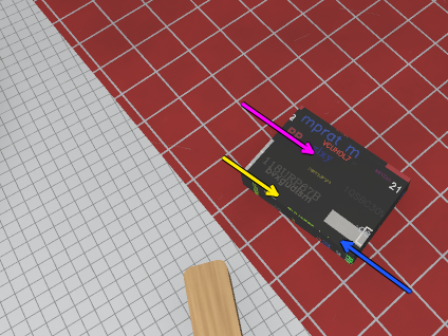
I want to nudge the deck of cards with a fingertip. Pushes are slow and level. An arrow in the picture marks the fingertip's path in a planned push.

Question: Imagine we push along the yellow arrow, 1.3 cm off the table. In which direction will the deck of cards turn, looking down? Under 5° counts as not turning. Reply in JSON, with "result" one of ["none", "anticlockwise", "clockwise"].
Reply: {"result": "anticlockwise"}
